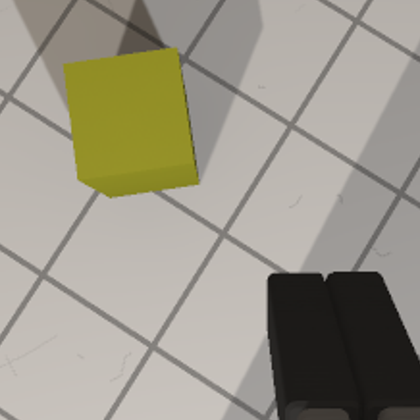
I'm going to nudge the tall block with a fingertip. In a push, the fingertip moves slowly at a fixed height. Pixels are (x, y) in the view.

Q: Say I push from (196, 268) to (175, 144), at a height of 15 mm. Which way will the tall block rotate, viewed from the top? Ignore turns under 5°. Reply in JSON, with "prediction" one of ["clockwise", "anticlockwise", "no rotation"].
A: {"prediction": "anticlockwise"}

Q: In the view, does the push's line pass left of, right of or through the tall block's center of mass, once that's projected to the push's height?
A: Right of it

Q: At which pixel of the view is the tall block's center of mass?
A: (139, 131)
